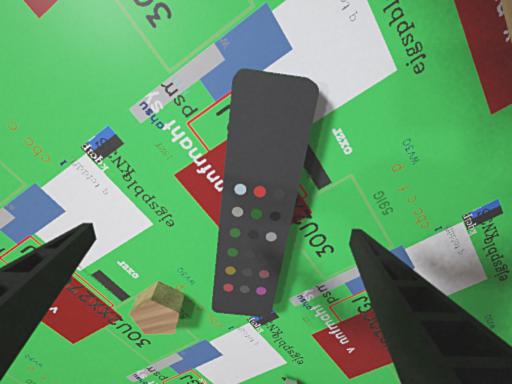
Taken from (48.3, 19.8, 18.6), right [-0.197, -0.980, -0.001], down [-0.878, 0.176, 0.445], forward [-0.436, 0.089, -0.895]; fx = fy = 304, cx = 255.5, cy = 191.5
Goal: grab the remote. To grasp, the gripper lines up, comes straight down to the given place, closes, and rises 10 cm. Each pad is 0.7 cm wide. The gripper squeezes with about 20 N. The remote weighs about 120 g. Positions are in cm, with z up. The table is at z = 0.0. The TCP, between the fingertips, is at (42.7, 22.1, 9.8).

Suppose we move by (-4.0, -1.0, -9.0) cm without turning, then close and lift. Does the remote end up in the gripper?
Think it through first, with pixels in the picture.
Open fingertips: (199, 202) and (331, 205)
Their height above the table: 0.8 cm
Way in: clear.
The fingers overlap it by 1.1 cm from their tips.
Width at the pads: 4.6 cm
Once gripped, the pads press on it about 5° from head-on.
Weight: about 120 g
Center of mass: (255, 211), 0.5 cm horizontally from the middle of where it's gripped
The pads can hold that.
Answer: Yes

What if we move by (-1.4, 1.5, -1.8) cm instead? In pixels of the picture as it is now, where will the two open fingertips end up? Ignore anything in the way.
(95, 241) and (303, 245)

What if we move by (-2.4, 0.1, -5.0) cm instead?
(158, 216) and (325, 220)

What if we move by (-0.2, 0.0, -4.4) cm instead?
(140, 183) and (325, 188)

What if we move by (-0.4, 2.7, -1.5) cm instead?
(55, 228) and (273, 233)

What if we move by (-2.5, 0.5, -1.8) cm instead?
(128, 256) and (330, 260)

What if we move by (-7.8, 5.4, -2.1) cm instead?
(82, 345) and (247, 348)

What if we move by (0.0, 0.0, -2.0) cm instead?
(118, 203) and (336, 208)
